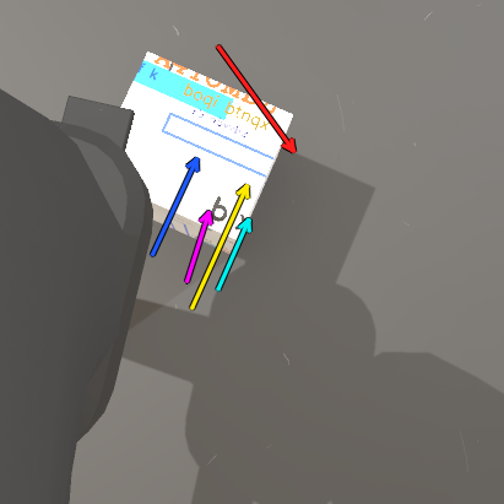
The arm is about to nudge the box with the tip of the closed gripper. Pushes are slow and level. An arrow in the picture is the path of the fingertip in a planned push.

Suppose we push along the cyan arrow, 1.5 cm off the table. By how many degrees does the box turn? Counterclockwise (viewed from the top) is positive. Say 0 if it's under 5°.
29
